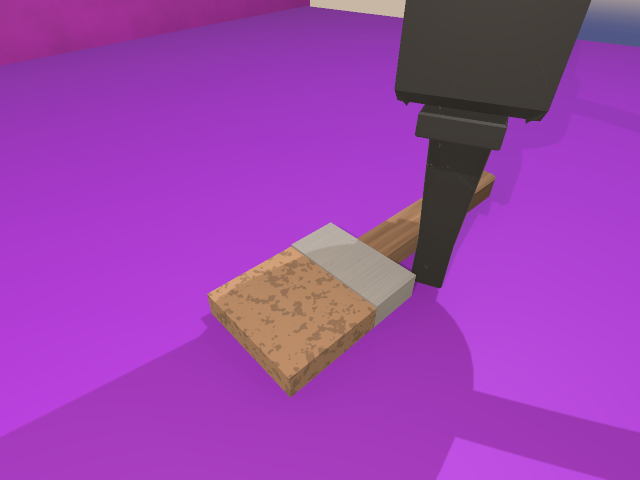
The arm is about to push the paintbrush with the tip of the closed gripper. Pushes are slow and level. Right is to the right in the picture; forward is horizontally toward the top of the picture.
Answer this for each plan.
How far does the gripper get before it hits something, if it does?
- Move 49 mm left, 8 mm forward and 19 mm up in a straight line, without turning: About 4 mm
